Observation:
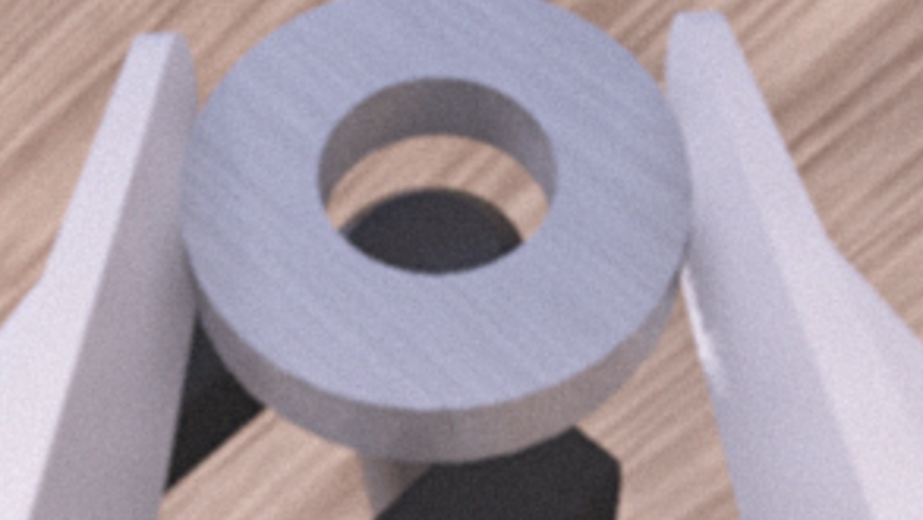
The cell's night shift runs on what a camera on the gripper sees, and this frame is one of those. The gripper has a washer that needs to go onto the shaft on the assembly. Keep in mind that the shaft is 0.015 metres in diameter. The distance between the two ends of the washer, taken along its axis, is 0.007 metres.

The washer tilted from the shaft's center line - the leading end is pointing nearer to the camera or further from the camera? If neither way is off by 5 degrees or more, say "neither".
neither
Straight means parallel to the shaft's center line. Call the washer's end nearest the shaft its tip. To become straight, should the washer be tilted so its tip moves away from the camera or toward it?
It should be tilted so its tip moves toward the camera.
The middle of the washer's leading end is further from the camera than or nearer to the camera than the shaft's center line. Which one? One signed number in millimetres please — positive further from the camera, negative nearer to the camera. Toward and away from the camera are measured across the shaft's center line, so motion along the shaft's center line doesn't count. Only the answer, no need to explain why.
-1
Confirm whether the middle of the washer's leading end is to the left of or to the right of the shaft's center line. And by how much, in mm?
1 mm right
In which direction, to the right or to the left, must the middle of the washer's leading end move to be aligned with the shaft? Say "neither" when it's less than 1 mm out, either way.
left
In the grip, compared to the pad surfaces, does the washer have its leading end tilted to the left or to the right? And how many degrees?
1 degree left
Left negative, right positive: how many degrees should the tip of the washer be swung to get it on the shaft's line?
5°
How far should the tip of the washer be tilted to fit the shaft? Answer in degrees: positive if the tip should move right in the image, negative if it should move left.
+5°
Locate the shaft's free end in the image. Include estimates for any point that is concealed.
[420, 258]
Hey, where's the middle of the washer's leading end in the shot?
[437, 229]
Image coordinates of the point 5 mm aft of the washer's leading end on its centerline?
[437, 184]
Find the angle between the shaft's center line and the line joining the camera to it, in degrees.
35
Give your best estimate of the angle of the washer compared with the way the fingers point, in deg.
69
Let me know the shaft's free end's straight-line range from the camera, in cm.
11.7 cm
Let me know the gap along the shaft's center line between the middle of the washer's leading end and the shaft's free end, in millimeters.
4
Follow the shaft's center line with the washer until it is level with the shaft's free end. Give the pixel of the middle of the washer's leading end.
[442, 260]
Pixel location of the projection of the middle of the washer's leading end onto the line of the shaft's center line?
[415, 226]
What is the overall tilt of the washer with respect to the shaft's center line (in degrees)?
5
